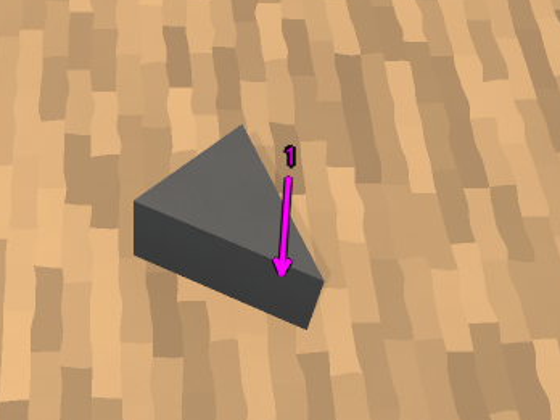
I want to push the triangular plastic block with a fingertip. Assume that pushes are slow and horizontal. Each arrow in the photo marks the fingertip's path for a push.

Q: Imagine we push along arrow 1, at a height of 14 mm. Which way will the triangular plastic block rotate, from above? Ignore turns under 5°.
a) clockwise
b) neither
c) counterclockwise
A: a

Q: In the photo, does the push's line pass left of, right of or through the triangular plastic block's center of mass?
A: Right of it

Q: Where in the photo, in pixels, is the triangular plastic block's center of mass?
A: (227, 227)

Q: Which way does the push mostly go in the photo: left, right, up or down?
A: down

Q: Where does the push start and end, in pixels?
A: From (288, 178) to (281, 273)
